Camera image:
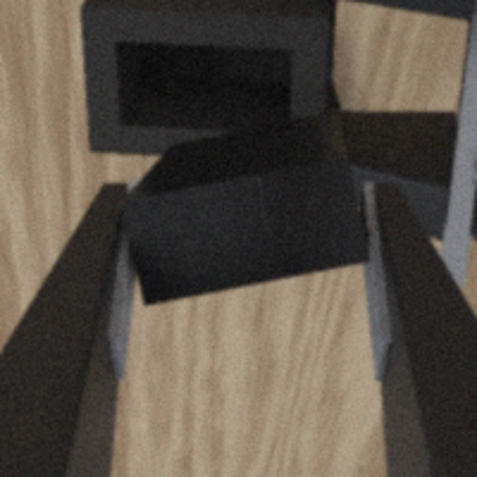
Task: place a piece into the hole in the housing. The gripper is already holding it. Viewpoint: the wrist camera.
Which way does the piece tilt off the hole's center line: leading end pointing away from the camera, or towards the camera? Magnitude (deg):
away, 20°
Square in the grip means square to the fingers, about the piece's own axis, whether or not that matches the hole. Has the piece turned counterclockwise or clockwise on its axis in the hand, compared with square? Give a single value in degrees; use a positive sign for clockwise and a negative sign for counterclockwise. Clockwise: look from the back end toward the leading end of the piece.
-13
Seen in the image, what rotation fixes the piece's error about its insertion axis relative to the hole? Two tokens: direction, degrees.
clockwise 15
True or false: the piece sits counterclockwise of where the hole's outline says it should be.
True.
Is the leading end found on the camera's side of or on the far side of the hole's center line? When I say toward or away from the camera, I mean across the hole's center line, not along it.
far side
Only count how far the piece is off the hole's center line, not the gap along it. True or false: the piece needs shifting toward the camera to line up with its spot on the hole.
True
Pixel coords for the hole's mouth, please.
[203, 88]
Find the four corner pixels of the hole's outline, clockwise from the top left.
[115, 41], [292, 49], [289, 134], [119, 125]
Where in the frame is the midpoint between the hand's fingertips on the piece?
[250, 201]
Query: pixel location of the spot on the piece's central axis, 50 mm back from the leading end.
[246, 223]
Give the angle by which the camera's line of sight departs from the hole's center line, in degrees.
26°
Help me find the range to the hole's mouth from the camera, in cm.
21.1 cm
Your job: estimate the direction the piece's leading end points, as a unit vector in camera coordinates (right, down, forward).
[0.06, -0.14, 0.99]
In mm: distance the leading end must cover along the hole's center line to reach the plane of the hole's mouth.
21 mm
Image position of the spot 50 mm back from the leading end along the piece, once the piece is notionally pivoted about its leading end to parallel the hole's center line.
[233, 335]
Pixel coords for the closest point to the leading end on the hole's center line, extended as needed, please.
[189, 136]
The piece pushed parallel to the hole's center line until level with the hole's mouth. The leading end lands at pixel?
[268, 115]
